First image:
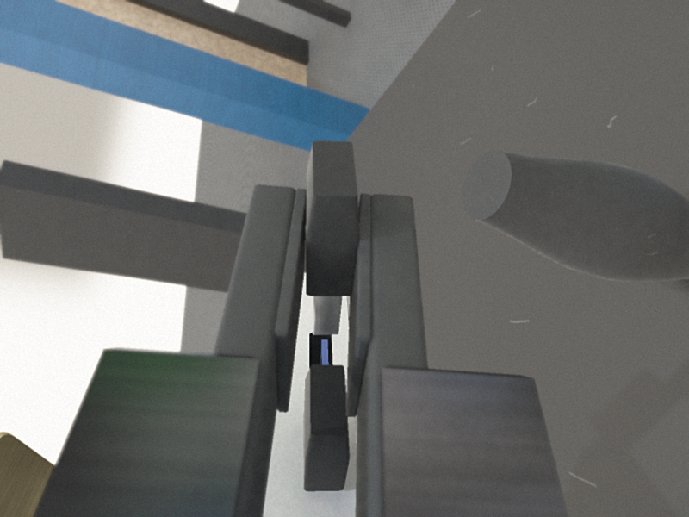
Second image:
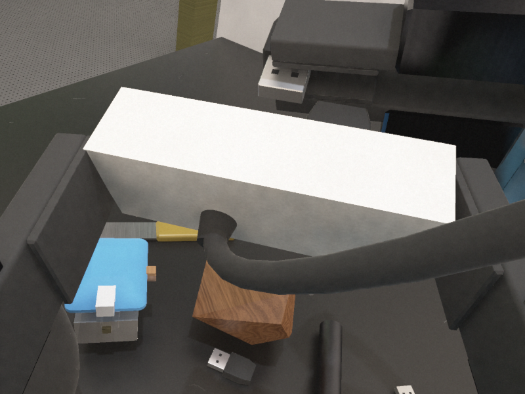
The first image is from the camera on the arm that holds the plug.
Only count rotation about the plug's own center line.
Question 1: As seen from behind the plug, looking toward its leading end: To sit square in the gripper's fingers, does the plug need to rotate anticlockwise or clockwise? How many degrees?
4.7° clockwise
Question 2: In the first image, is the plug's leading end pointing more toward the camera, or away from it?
Away
